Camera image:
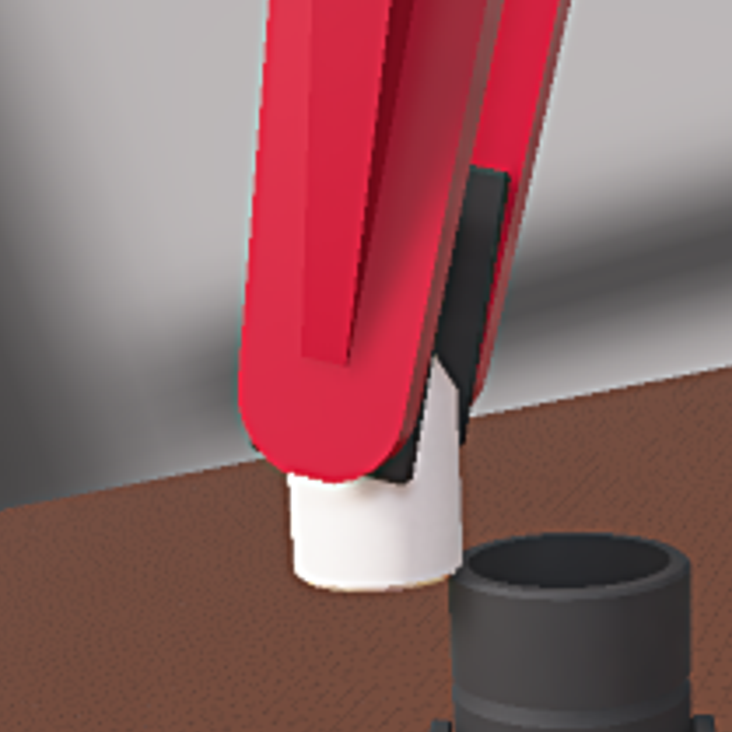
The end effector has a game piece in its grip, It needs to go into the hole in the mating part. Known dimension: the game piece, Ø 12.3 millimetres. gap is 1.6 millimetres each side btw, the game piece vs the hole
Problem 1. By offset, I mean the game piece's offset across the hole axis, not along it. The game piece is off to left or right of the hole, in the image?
Left

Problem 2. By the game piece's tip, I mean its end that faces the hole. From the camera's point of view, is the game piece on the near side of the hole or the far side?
The near side.

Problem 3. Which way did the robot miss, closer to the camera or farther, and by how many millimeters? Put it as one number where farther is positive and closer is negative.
-1.5 mm
